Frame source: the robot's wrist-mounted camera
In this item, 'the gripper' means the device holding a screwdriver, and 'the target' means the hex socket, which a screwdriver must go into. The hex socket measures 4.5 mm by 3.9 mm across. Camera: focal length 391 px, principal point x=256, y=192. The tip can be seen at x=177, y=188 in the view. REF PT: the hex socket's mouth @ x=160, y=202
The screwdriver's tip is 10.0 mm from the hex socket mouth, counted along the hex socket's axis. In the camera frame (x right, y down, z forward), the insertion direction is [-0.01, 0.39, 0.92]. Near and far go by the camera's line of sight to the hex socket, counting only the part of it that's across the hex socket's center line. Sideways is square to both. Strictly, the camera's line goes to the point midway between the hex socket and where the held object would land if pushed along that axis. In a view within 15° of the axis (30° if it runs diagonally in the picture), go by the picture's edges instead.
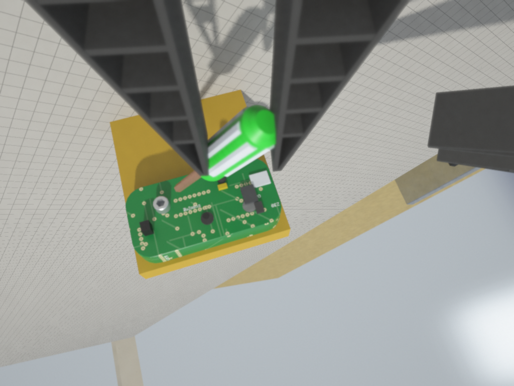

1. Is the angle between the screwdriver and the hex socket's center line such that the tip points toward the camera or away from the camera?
Away
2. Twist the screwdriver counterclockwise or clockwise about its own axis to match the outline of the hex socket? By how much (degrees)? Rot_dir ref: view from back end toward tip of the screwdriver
Hard to tell from this view: somewhere between 2° counterclockwise and 33° counterclockwise. I'd look again from closer, or from another side.
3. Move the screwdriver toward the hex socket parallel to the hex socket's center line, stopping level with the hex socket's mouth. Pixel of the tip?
x=181, y=196
